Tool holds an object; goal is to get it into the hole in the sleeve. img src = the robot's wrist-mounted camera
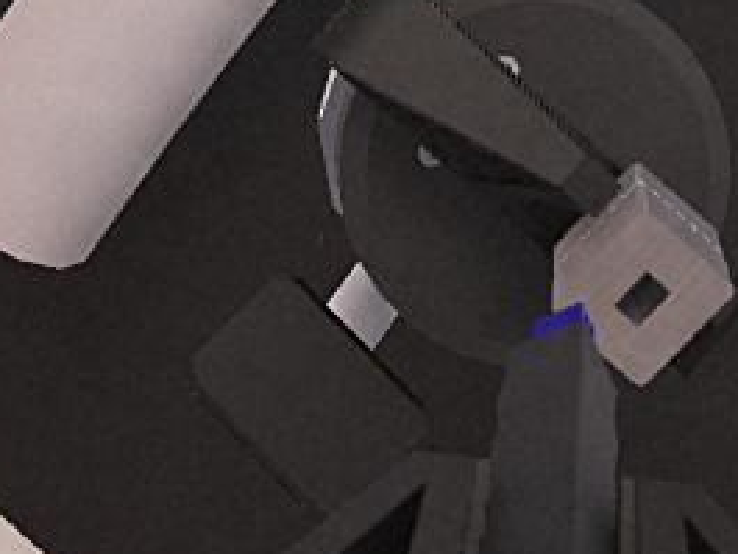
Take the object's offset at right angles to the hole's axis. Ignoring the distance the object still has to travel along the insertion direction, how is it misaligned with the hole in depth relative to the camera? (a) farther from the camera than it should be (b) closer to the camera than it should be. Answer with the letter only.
b

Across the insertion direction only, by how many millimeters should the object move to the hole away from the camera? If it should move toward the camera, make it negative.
+7.4 mm

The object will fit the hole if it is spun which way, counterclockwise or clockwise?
counterclockwise

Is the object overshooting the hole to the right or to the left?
left

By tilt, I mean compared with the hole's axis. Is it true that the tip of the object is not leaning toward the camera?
No

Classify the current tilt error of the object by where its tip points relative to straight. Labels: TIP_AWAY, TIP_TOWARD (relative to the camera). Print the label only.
TIP_TOWARD

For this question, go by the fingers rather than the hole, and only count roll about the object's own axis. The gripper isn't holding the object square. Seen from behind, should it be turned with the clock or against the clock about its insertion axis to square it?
It should be turned with the clock.
